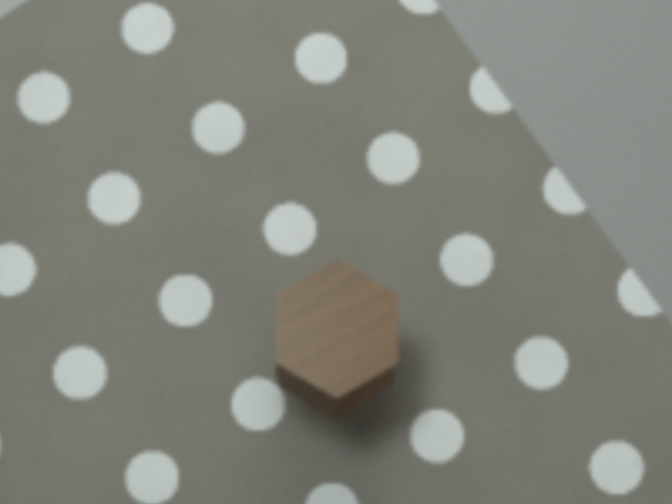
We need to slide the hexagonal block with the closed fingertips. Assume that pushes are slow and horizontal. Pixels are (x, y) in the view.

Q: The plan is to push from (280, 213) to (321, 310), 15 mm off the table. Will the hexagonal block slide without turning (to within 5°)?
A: Yes.

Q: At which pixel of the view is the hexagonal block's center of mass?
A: (335, 340)

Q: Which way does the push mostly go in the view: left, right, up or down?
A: down
